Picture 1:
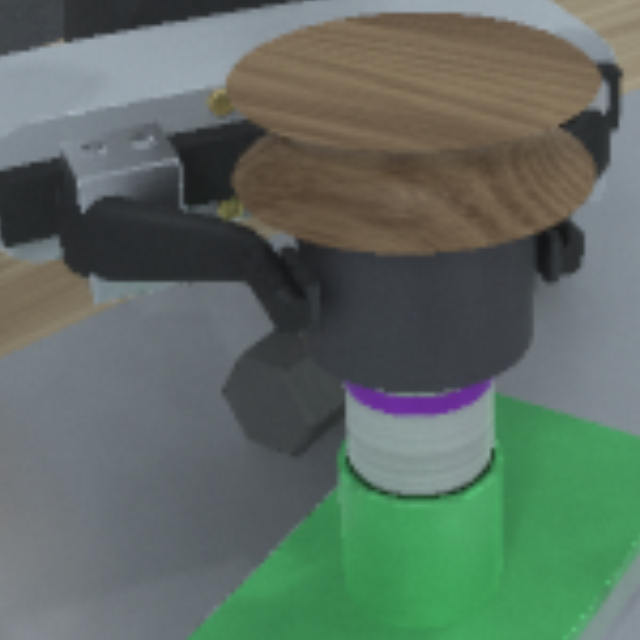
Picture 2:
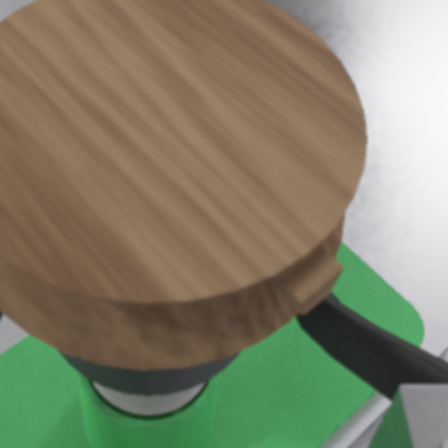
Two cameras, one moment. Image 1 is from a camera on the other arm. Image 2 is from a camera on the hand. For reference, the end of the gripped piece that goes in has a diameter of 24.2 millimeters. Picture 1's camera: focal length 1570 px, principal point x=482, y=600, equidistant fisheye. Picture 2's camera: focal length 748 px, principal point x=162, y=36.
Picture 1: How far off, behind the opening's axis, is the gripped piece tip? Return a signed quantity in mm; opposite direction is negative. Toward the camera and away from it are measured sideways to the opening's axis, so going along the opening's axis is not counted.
0.0
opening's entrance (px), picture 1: x=419, y=454
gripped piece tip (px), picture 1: x=419, y=453
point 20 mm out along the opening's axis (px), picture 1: x=417, y=354
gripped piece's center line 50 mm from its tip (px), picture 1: x=414, y=186
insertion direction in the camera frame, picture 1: [-0.01, 0.75, 0.66]
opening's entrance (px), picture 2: x=149, y=350
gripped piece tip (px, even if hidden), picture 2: x=149, y=350
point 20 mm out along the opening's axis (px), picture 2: x=149, y=297
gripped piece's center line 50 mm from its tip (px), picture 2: x=151, y=191
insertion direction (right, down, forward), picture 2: [-0.02, 0.74, 0.67]
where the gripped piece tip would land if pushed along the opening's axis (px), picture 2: x=149, y=350
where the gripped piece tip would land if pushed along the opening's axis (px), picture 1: x=419, y=454

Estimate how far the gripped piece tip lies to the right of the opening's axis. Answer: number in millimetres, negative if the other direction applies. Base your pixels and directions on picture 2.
0.0
